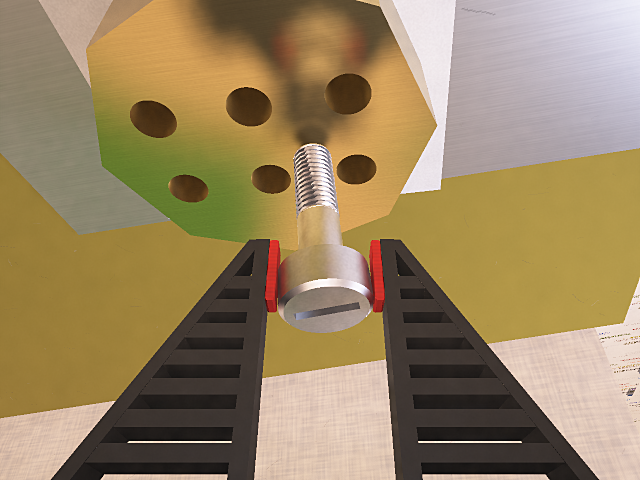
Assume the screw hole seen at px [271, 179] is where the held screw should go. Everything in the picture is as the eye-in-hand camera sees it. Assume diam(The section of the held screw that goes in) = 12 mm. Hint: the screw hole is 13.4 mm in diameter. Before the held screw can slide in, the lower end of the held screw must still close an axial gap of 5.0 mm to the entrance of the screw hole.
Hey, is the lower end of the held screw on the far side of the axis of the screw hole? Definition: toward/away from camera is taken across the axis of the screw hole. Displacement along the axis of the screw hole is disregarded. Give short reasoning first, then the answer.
Tip at [312, 157], screw hole at [271, 179]
Gap along the axis ≈ 5.0 mm
Pushed straight in, it lands at [312, 147]
Its miss has a component of 34.5 px towards the camera
Scale that way ≈ 2.33 px/mm
Offset = 34.5 / 2.33 = 14.8 mm
=> no
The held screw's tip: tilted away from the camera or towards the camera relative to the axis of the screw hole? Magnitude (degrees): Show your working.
If it were straight, the held screw would be seen about 41° from end-on
It's seen about 40° from end-on
Its tail end leans 41 - 40 = 1° towards the camera, so its tip points away from the camera
=> away, 1 degree
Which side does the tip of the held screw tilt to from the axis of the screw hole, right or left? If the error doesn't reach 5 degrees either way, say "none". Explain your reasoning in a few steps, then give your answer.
Tip at [312, 157]
50 mm back along its center line: [325, 292]
If it were straight, that would be at [312, 295]
The difference has a component of 11.8 px right
At about 4.11 px/mm, that's 11.8 / 4.11 = 2.9 mm
Its tail end leans asin(2.9 / 50) = 3° that way, so its tip points left
=> none
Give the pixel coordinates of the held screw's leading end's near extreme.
[313, 142]
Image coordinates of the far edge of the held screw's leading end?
[311, 172]
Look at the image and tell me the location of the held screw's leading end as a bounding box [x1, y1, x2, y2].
[293, 142, 330, 171]
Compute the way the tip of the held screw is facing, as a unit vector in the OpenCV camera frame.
[-0.08, -0.77, 0.63]
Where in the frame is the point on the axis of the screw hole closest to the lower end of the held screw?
[270, 190]
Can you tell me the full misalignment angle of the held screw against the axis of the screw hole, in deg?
4 degrees
